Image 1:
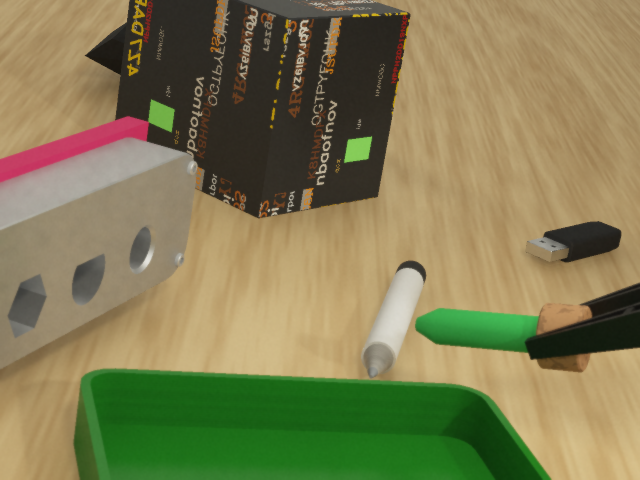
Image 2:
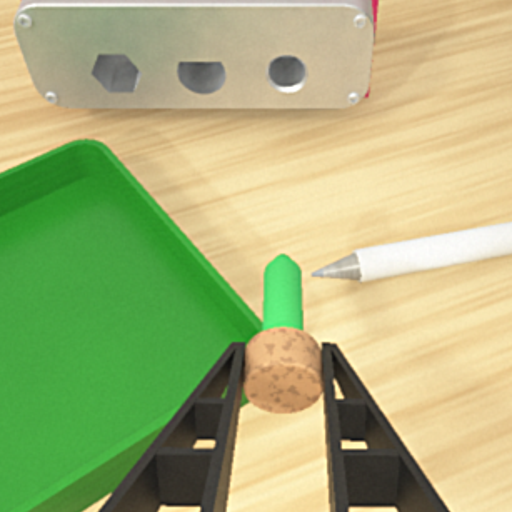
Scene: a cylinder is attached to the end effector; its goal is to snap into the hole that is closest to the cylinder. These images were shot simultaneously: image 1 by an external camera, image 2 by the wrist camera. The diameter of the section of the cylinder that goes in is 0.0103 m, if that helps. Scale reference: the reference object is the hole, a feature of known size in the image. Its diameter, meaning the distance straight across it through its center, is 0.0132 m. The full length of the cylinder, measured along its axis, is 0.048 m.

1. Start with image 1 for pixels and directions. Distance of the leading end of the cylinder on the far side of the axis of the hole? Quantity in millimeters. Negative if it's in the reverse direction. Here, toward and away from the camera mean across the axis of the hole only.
-1.2
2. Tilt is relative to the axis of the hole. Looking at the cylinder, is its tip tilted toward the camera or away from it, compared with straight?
away
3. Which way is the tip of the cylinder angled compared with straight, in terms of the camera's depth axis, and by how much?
Away from the camera, 3°
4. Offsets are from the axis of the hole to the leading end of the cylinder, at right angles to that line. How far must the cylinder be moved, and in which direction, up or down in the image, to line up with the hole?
3.0 mm down
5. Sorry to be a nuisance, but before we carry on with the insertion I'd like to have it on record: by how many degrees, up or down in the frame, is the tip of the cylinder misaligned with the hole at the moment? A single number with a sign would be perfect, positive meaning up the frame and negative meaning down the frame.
-12°
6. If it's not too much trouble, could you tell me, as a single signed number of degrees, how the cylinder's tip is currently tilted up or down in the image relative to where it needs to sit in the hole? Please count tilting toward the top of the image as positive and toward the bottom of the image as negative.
-12°
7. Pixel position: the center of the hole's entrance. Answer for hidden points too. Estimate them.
(142, 249)
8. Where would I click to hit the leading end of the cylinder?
(417, 324)
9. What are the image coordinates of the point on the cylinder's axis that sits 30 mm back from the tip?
(521, 333)
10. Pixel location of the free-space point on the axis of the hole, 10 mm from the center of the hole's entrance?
(171, 258)
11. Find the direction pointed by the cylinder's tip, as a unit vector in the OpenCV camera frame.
[-0.92, -0.06, 0.38]
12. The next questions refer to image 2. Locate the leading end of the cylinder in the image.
(282, 259)
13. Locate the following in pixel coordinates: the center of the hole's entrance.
(286, 73)
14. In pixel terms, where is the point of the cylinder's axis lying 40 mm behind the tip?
(283, 364)
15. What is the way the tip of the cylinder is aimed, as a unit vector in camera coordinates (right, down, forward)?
[-0.01, -0.67, 0.74]
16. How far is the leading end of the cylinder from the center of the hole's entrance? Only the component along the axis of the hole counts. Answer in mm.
88.6 mm
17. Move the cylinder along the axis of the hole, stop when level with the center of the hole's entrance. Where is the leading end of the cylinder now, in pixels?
(286, 66)
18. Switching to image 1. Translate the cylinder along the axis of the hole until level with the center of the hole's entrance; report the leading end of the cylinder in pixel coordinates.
(144, 239)
